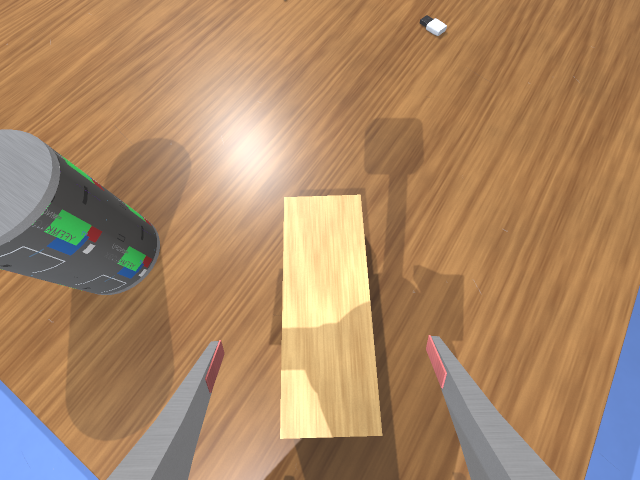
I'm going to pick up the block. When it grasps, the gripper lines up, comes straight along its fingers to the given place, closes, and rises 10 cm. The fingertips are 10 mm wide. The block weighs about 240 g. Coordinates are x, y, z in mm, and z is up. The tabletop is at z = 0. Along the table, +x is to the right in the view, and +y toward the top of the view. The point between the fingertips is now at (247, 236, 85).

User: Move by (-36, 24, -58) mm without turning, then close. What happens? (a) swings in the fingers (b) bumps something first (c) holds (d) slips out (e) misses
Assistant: b
